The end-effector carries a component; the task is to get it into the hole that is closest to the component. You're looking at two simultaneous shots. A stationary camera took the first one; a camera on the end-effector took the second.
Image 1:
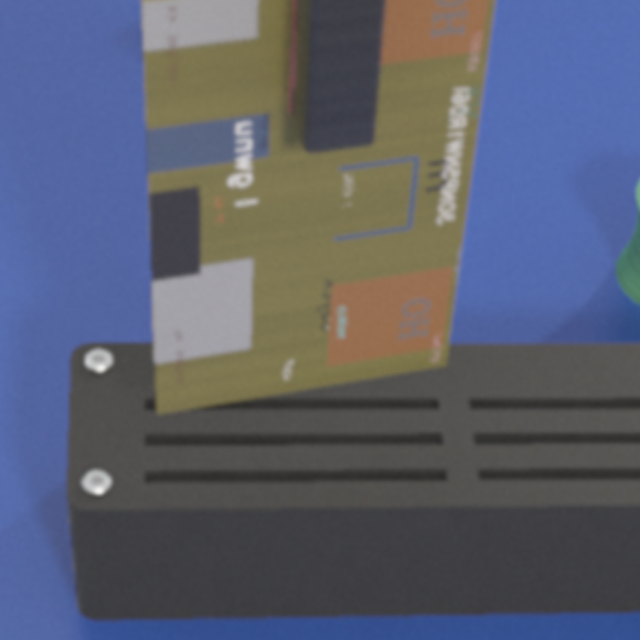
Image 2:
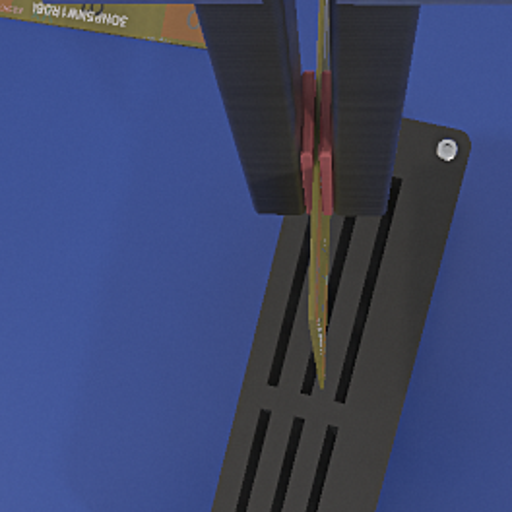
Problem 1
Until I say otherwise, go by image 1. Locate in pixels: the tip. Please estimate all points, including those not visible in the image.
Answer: [303, 388]
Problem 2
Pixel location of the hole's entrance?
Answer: [294, 439]
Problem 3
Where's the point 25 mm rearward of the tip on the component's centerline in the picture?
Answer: [308, 287]
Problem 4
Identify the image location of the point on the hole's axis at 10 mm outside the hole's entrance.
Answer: [297, 404]
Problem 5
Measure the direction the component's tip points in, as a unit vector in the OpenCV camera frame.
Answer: [-0.08, 0.60, 0.79]
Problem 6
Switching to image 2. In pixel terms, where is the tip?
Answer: [326, 270]
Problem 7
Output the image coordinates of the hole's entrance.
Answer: [333, 283]
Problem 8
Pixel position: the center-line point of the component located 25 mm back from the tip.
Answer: [324, 241]
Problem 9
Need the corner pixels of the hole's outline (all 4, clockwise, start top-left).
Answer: [357, 168], [368, 170], [311, 395], [300, 393]
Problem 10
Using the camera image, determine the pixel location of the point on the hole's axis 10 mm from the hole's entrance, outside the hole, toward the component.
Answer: [331, 273]
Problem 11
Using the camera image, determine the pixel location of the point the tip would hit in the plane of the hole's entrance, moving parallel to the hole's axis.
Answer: [329, 286]
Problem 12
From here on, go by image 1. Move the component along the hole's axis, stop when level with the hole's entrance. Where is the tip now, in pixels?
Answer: [299, 442]
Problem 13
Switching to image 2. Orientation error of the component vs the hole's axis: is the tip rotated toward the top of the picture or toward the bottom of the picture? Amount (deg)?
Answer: 0.2 degrees up
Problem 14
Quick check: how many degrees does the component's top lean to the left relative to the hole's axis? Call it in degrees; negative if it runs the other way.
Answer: -2.3
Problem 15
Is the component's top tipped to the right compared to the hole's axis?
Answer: yes
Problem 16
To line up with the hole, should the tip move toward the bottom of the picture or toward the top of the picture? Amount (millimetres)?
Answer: 1 mm up
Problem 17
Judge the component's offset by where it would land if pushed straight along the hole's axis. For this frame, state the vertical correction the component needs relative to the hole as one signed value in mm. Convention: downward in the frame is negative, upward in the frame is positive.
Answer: +1 mm
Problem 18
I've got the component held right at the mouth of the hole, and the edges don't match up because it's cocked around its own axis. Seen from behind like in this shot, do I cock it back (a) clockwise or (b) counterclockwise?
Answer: a
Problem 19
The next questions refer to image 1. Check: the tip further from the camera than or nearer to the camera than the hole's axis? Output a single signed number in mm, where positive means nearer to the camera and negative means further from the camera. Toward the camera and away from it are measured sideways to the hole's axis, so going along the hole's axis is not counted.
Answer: 1
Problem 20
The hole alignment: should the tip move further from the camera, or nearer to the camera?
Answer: further
